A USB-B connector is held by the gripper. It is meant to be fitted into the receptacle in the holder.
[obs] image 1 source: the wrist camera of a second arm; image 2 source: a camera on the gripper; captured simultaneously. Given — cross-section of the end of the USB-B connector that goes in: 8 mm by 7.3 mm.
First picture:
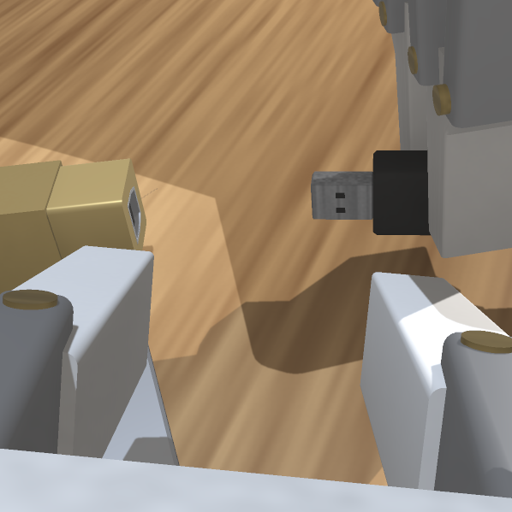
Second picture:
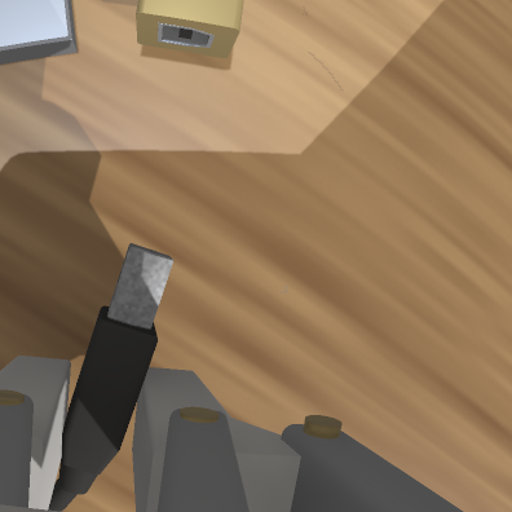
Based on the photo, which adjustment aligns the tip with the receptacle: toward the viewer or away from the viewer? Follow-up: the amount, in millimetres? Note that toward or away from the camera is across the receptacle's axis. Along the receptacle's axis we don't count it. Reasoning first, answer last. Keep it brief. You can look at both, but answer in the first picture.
The first picture: tip at (312, 192), receptacle at (134, 212)
The second picture: tip at (151, 250), receptacle at (185, 36)
Let g be the gap along the axis, d the offset away from the first picture's camera, and s the offset downward in the first picture
s ≈ -0.1 mm
In the first picture it looks 35.7 mm out along the axis: 0.98 g + 0.2 d = 35.7
In the second picture it looks 0.1 mm across the axis (right is positive): 0.81 d - 0.59 s = 0.1
Solving: g = 36.4 mm, d = 0.1 mm
Answer: toward, 0.1 mm
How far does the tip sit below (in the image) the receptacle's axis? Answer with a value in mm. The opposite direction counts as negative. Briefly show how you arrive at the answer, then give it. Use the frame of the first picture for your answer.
Tip at (312, 192), receptacle at (134, 212)
Gap along the axis ≈ 36.4 mm
Pushed straight in, it lands at (134, 211)
Its miss has a component of 0.4 px toward the top of the picture
Scale that way ≈ 4.89 px/mm
Offset = 0.4 / 4.89 = 0.1 mm
Answer: -0.1
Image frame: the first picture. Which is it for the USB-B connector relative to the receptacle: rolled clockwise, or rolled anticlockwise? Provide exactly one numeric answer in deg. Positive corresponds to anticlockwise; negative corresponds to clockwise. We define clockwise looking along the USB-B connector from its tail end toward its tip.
-3
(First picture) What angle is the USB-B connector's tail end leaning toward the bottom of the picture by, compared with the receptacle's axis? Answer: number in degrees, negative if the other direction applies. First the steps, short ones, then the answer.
Tip at (312, 192)
20 mm back along its center line: (414, 192)
If it were straight, that would be at (412, 181)
The difference has a component of 10.9 px toward the bottom of the picture
At about 5.03 px/mm, that's 10.9 / 5.03 = 2.2 mm
Its tail end leans asin(2.2 / 20) = 6° that way, so its tip points toward the top of the picture
Answer: 6
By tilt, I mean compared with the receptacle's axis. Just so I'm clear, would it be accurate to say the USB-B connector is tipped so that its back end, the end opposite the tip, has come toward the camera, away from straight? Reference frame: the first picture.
Yes
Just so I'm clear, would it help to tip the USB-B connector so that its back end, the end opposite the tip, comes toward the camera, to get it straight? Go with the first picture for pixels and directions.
No
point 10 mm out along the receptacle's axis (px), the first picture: (183, 207)
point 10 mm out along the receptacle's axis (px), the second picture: (176, 93)
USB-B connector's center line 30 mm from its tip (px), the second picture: (96, 417)
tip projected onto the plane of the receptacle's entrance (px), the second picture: (185, 36)
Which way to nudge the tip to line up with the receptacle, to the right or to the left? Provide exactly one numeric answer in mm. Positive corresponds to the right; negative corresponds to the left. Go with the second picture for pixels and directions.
-0.1
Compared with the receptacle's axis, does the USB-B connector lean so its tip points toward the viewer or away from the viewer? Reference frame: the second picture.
toward
